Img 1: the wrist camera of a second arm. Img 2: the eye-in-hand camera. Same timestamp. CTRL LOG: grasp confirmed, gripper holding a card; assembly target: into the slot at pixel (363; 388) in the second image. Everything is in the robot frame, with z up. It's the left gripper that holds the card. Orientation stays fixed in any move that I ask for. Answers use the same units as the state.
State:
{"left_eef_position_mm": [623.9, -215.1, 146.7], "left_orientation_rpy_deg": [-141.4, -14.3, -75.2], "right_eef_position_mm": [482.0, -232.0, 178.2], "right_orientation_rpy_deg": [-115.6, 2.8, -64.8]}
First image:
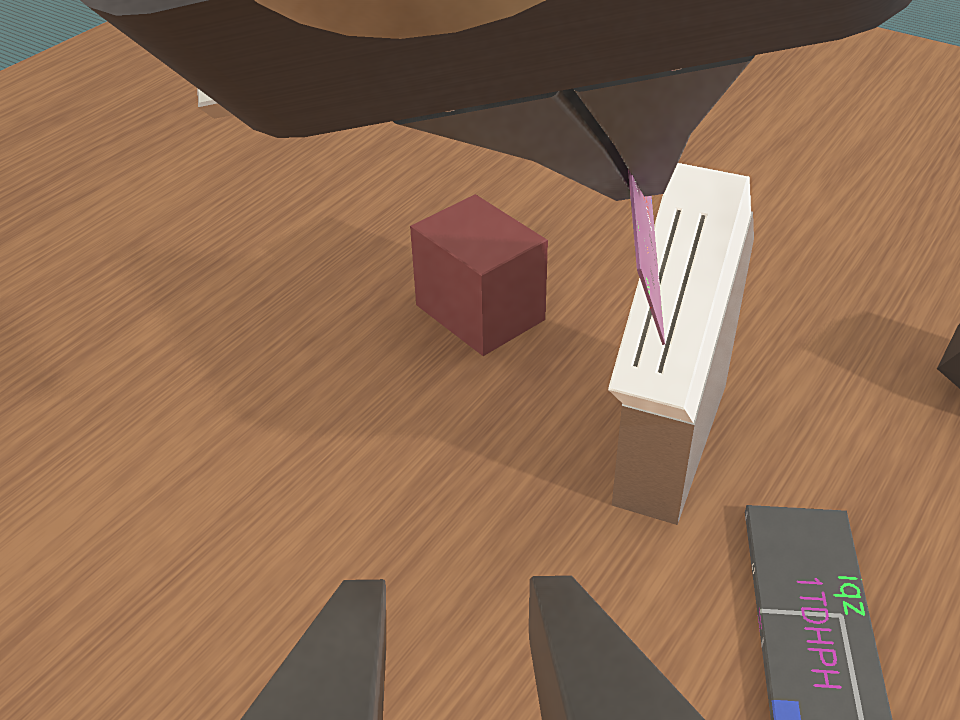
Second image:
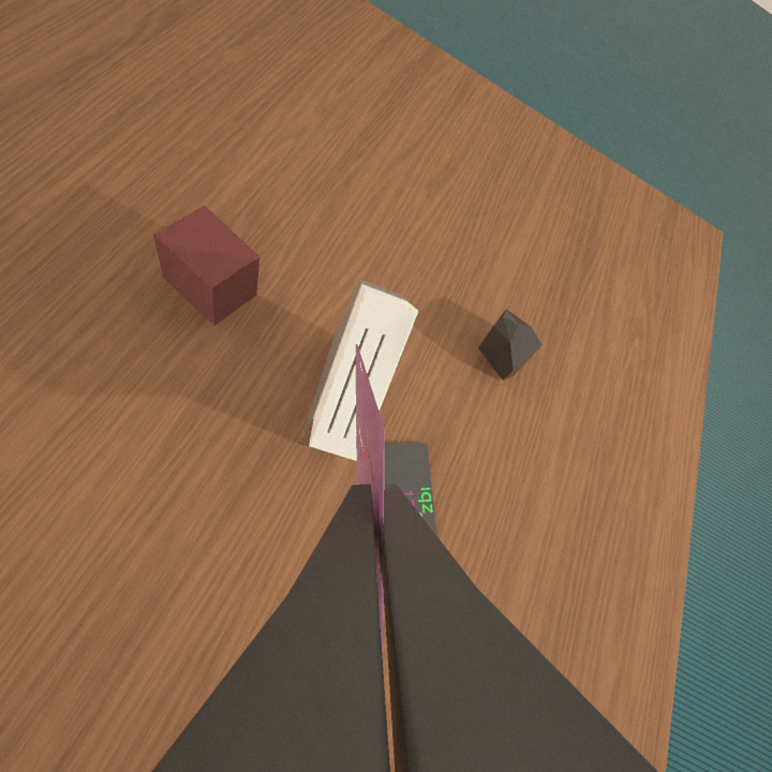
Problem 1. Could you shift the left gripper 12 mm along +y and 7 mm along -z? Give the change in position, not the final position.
[0.0, 12.0, -7.0]
